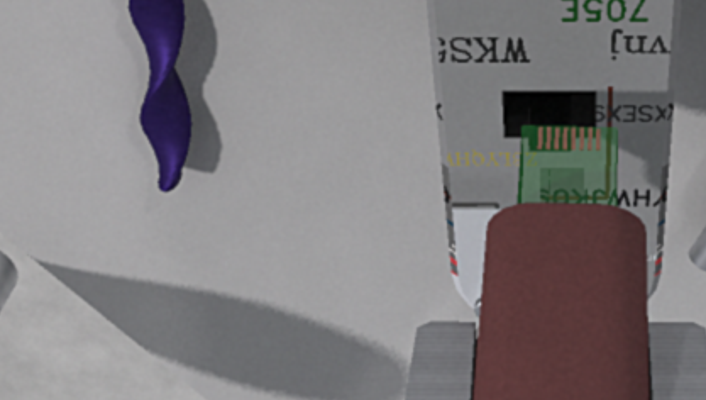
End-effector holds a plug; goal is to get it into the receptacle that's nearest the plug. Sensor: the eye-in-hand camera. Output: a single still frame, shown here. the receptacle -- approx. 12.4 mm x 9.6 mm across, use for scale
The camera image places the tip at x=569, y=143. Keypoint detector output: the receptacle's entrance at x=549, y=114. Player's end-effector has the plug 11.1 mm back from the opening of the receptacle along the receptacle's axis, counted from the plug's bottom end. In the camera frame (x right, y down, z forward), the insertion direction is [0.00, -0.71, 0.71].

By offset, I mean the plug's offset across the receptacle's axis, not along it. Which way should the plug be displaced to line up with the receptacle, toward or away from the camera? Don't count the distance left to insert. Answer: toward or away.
away
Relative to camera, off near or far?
Near
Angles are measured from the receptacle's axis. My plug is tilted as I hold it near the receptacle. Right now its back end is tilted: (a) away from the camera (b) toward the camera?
a
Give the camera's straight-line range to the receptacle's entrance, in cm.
16.1 cm
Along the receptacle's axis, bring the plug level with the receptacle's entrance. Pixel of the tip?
x=569, y=93
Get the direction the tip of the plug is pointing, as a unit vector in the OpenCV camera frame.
[0.02, -0.84, 0.55]
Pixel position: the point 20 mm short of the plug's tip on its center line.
x=565, y=274
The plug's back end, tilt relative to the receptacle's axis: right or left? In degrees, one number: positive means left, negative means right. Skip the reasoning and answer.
1
